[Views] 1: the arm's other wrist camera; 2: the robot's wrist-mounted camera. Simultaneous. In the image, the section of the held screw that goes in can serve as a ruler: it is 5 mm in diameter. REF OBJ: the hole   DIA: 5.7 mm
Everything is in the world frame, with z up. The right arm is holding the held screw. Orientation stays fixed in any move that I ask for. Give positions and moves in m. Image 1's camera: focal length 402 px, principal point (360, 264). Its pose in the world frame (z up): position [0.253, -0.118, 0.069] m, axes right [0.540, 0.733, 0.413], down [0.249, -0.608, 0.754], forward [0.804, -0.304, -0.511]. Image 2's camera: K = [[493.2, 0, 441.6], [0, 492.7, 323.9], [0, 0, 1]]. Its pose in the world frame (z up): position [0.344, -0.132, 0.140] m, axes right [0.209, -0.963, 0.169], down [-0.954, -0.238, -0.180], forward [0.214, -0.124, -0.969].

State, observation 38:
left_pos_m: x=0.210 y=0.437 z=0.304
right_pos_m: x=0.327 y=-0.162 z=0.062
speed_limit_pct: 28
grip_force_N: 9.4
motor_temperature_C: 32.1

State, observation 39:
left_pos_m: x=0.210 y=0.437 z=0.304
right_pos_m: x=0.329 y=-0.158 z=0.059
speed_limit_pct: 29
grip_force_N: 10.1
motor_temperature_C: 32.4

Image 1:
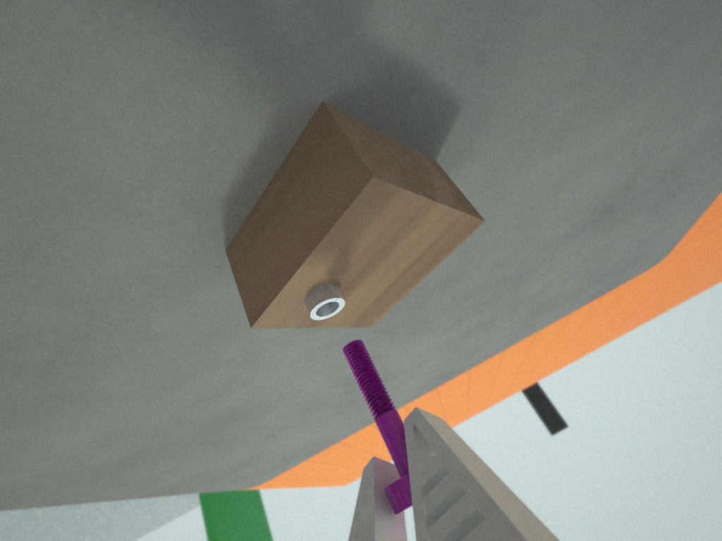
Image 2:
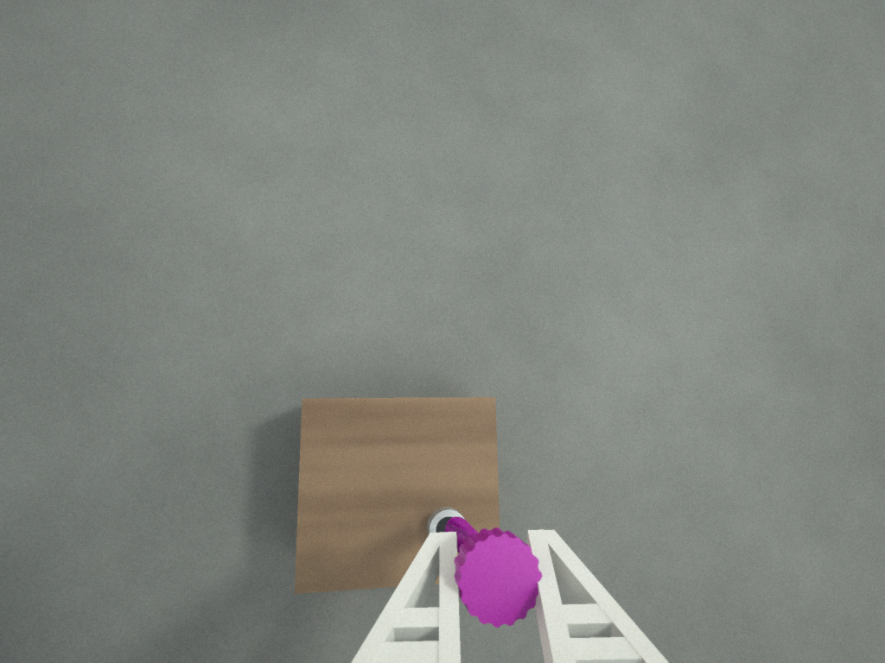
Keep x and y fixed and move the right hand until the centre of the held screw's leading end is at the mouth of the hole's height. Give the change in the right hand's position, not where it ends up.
x=0.000 y=0.000 z=-0.010
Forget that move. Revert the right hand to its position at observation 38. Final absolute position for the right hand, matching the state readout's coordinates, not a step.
x=0.327 y=-0.162 z=0.062
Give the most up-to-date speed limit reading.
29%
